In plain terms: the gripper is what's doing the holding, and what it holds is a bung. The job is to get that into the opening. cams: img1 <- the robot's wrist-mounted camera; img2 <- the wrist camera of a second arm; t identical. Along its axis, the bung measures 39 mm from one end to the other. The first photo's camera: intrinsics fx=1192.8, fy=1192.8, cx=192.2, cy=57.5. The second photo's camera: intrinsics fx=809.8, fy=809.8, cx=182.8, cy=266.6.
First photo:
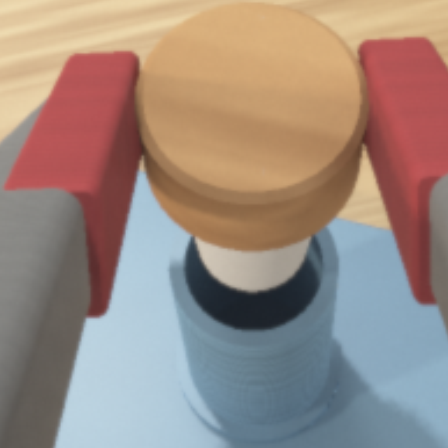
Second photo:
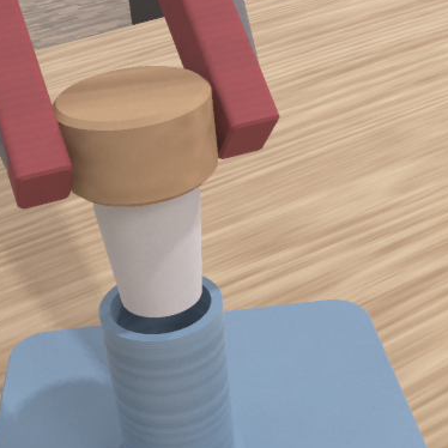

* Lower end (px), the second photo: (161, 293)

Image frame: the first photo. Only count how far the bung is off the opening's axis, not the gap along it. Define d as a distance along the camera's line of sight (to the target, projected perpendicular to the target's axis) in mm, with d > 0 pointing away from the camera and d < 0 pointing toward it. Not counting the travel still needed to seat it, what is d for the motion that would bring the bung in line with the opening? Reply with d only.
-2
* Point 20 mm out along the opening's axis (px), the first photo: (249, 201)
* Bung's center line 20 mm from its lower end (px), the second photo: (146, 197)
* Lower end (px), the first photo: (252, 238)
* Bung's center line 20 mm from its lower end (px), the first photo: (251, 172)

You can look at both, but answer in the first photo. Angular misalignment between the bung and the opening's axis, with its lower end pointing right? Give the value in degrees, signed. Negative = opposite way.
-1

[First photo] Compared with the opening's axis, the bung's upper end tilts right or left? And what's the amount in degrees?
1° right
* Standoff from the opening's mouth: 4 mm
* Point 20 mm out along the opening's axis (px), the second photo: (147, 210)
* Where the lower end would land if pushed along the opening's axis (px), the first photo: (253, 249)
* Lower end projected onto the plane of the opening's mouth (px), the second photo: (163, 309)
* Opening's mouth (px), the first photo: (253, 263)
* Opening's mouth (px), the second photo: (160, 303)
